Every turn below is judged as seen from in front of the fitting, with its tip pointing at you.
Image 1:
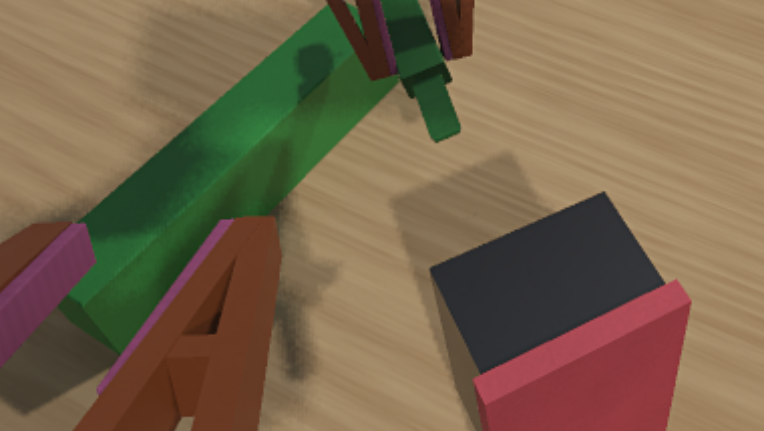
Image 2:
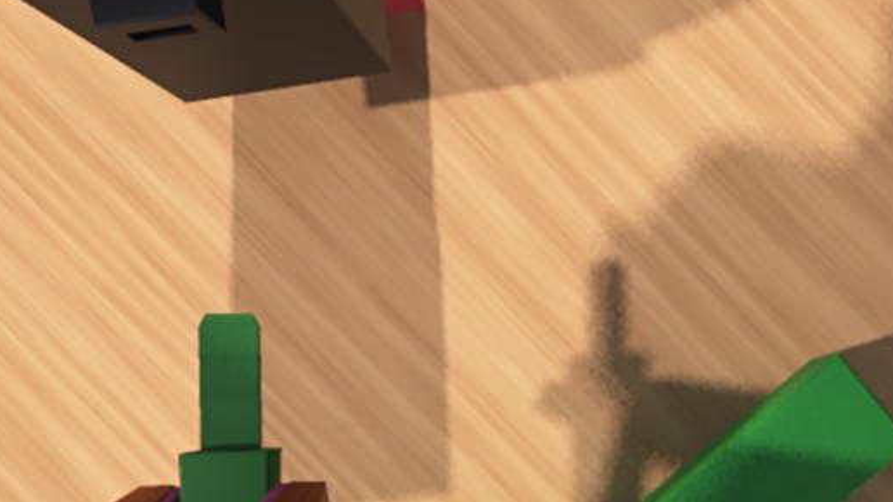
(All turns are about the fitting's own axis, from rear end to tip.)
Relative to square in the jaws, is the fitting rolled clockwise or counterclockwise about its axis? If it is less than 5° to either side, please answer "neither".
Counterclockwise
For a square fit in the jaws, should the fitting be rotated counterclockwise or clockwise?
Clockwise
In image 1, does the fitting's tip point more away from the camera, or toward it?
Toward
